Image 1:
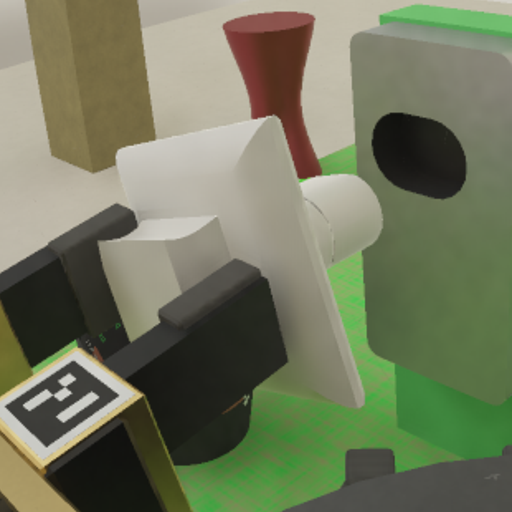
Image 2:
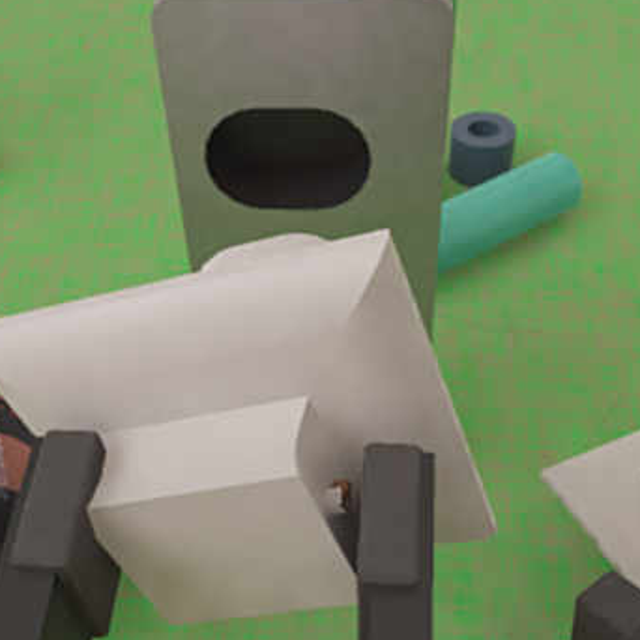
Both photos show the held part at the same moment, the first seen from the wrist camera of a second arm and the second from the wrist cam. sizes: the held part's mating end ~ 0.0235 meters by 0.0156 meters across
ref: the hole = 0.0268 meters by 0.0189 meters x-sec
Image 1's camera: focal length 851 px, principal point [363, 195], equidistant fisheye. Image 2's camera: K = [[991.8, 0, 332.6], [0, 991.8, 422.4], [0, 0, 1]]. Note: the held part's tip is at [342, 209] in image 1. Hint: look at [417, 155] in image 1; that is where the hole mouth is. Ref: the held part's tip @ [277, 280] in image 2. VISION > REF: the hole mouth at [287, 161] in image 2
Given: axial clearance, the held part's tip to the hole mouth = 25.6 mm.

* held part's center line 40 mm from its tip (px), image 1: [187, 286]
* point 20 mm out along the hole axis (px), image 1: [359, 185]
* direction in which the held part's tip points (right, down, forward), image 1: [0.68, -0.33, 0.66]
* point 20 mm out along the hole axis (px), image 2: [278, 238]
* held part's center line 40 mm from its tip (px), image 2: [238, 499]
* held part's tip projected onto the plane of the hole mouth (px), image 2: [289, 179]
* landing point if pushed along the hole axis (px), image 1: [418, 169]
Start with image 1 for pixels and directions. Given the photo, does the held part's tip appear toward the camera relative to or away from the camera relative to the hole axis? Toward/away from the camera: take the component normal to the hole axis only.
away
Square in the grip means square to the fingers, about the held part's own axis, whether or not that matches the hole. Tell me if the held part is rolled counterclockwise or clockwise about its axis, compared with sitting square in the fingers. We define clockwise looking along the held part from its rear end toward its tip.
counterclockwise
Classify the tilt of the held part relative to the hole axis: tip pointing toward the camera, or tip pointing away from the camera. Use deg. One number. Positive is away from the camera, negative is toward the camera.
-1.9
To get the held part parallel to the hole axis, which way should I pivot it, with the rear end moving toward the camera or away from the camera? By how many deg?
toward, 1.9°
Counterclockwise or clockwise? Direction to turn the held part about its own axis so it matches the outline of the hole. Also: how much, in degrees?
clockwise, 17.9°
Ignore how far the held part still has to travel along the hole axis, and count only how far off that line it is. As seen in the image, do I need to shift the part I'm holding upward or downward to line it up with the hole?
upward
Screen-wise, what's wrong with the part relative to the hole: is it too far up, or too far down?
It's too far down on the screen.
